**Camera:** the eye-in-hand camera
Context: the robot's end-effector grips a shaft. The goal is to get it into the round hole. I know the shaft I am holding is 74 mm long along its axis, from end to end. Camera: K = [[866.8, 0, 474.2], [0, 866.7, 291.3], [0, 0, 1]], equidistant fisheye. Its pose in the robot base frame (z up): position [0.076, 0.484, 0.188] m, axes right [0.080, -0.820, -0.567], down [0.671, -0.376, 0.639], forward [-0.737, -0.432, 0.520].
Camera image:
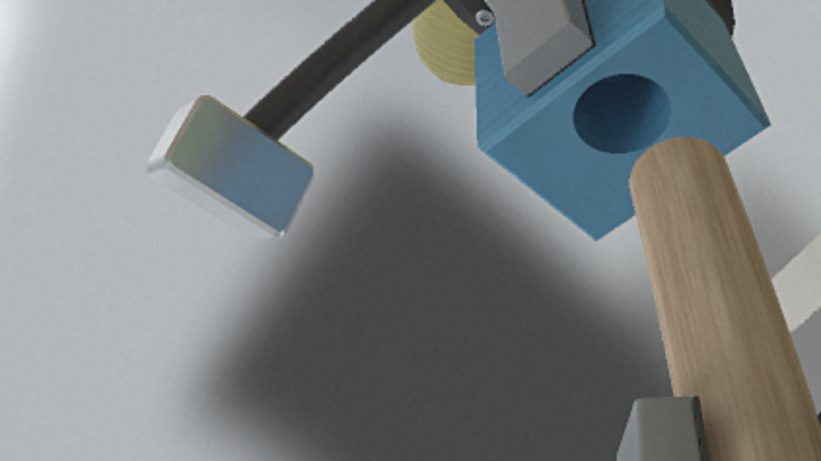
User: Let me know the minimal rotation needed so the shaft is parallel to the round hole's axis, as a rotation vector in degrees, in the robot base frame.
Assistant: [0, -4, -4]
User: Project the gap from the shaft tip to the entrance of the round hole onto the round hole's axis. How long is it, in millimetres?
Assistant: 25 mm
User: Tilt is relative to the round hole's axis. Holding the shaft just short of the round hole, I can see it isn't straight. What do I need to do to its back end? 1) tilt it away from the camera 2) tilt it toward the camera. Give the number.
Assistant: 1
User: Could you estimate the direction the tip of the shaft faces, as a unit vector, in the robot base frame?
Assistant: [-1.00, -0.07, -0.05]
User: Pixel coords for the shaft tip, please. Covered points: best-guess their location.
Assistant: x=678, y=176
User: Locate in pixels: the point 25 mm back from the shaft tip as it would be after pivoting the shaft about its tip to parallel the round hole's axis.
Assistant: x=706, y=277
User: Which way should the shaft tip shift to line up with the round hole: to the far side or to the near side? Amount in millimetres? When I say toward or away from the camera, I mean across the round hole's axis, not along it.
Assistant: 3 mm to the far side
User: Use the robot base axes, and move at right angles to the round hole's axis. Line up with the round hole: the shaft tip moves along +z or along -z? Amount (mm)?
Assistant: 8 mm +z
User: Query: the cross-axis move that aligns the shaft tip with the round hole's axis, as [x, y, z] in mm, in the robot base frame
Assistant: [-0.9, 2.2, 7.5]
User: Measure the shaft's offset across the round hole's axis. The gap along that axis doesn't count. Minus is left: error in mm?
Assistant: 7 mm
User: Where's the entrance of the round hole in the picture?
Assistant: x=622, y=115
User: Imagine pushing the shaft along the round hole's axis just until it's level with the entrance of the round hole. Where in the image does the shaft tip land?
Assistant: x=654, y=95
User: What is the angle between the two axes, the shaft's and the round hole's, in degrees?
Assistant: 5
